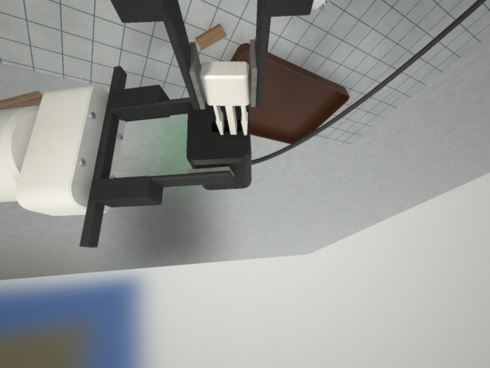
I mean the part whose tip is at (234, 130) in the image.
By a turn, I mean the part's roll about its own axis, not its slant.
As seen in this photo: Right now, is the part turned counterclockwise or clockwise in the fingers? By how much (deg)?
Clockwise, 6°
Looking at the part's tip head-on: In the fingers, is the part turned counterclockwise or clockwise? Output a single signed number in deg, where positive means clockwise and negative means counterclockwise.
-6
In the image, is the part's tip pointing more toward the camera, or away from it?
Away
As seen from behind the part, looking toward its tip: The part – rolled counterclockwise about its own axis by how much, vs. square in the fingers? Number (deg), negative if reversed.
-6
